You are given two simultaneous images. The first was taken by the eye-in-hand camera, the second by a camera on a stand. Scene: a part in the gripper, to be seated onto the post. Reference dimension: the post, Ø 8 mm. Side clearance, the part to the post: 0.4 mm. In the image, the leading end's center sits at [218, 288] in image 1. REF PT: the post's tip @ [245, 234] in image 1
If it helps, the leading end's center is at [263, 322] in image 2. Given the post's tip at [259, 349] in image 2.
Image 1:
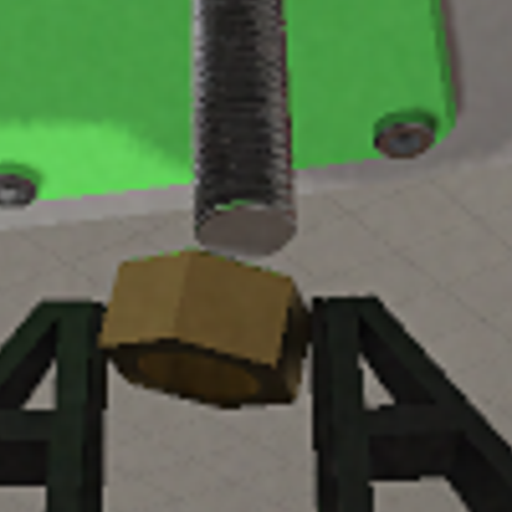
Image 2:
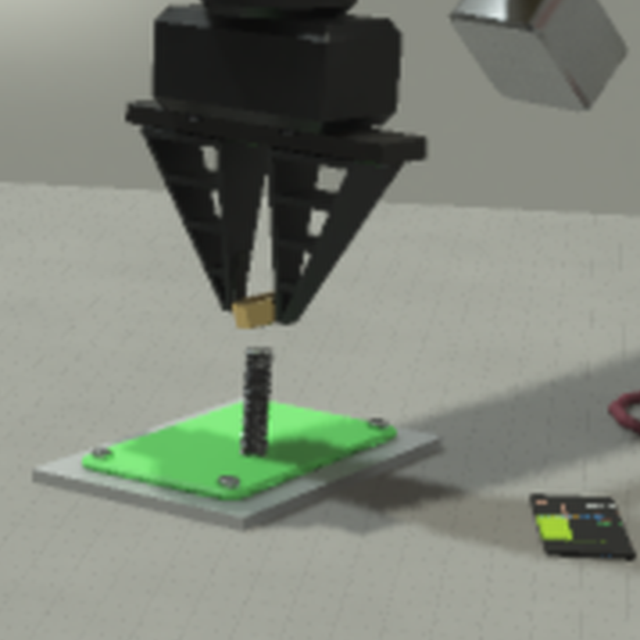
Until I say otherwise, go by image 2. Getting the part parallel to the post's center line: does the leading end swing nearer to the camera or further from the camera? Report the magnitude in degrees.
1.7 degrees further
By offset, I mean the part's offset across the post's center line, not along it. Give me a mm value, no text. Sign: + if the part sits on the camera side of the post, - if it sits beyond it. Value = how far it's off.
-4
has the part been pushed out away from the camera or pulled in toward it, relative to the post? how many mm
pushed out away from the camera, 4 mm
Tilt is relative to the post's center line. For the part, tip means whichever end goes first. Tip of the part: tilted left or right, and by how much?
Right by 15.2°
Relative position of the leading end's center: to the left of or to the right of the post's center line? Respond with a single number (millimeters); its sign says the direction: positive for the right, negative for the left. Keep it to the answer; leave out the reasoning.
1
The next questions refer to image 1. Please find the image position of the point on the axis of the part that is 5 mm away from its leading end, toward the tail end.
[203, 352]
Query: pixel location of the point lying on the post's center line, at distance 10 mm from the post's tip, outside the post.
[248, 349]
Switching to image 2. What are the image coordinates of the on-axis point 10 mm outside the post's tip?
[261, 313]
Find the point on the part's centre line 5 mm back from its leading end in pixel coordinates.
[259, 304]
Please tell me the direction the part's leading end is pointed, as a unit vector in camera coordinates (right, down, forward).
[0.25, 0.93, 0.28]
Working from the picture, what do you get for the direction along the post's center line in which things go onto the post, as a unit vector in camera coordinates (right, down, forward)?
[-0.01, 0.94, 0.35]
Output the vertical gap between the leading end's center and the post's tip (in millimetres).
7
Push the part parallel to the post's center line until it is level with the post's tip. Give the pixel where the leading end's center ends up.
[261, 346]
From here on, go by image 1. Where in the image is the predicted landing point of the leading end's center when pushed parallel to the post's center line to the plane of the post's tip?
[217, 212]
